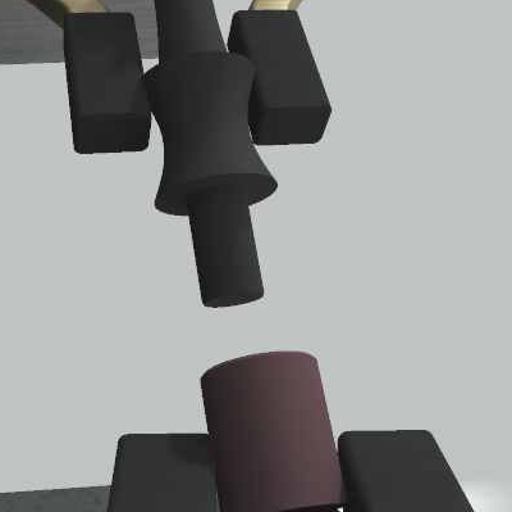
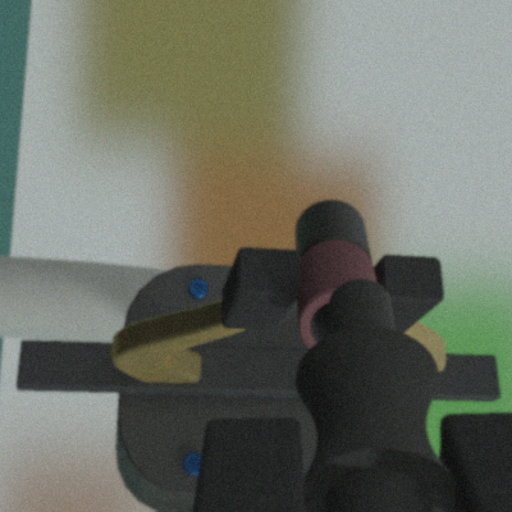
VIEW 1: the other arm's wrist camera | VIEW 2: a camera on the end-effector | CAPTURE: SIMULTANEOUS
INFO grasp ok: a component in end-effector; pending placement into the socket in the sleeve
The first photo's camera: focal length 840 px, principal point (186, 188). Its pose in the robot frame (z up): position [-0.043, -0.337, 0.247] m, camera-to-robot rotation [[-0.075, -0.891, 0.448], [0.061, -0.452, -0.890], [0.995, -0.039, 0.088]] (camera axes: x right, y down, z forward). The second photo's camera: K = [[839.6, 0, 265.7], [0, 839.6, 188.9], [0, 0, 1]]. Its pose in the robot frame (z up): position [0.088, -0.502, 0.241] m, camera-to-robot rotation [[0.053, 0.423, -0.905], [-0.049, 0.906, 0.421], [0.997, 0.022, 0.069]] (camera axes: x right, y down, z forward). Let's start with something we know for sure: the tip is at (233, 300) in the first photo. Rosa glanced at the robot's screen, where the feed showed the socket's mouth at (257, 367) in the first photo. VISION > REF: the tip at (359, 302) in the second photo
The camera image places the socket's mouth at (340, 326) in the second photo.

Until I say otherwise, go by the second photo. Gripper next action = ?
Tilt the component's back end 2.2 deg to the right and 7.2 deg toward the viewer, pivoting on its tip. Move the component 3.1 mm to the left and 11.8 mm away from the viewer. Then push it straight in.
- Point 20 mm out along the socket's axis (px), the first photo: (228, 207)
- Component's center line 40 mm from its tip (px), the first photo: (188, 32)
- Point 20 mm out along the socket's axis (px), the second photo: (350, 411)
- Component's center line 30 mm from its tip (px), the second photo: (376, 487)
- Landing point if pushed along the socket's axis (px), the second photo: (352, 257)
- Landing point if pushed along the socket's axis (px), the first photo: (249, 392)
